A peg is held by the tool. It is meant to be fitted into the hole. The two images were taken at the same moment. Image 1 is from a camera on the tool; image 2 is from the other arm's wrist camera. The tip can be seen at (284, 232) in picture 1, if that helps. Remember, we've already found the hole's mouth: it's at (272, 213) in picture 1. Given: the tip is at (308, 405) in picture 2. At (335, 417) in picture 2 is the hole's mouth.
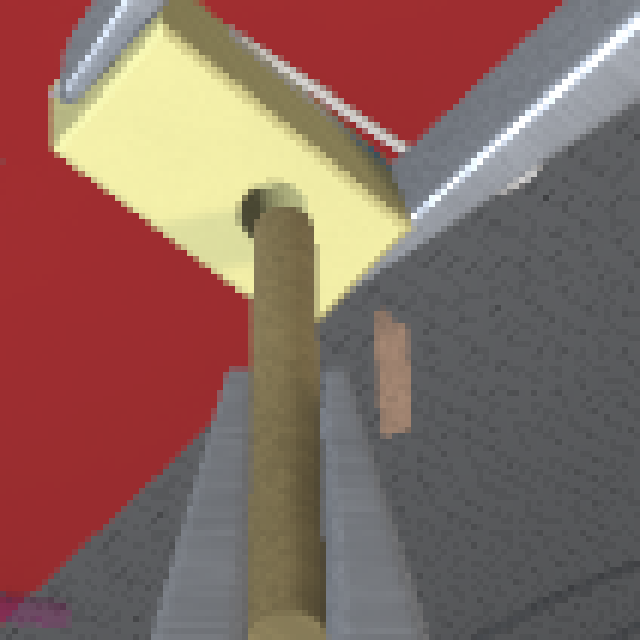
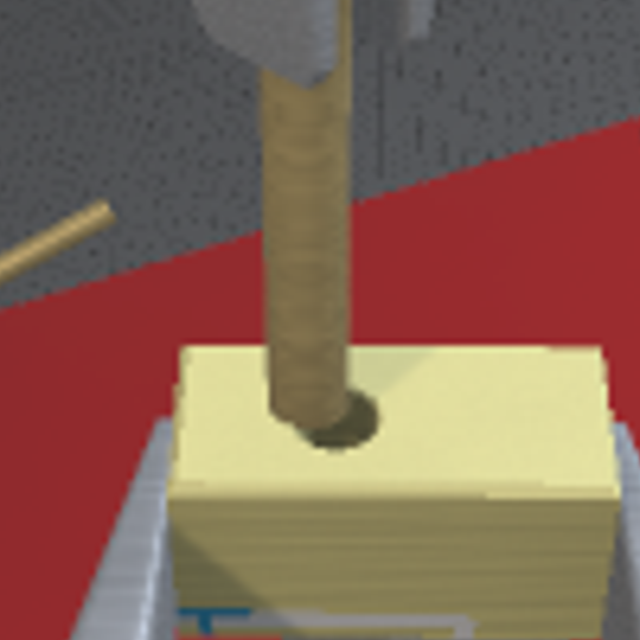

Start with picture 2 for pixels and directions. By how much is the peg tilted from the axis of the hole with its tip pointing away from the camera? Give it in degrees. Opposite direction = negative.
-9
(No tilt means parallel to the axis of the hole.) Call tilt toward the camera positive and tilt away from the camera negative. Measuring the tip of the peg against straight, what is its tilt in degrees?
+9°
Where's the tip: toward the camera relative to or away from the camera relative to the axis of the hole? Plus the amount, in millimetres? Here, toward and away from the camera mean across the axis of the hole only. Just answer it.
away, 1 mm
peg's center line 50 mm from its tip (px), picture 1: (286, 544)
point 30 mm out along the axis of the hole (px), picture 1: (303, 351)
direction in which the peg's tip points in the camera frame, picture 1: [0.05, -0.63, 0.78]
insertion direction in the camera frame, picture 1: [-0.05, -0.53, 0.85]
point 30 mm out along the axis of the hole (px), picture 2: (336, 121)
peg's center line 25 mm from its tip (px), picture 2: (305, 136)
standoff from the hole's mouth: 1 mm
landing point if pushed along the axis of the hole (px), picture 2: (308, 410)
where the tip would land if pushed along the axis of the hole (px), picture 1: (283, 229)
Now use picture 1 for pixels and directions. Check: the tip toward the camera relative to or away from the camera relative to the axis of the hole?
away
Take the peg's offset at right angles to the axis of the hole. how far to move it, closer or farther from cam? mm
closer, 2 mm
